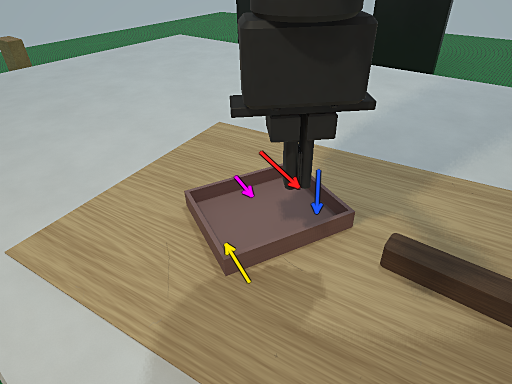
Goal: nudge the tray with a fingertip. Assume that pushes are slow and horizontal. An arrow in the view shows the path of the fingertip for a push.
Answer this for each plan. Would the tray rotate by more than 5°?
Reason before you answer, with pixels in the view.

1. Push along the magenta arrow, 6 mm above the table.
Center of mass: (265, 211)
Path: (236, 177) to (251, 195)
The line of the push goes through the center of mass.
That leaves almost no lever to turn it.
Answer: No.
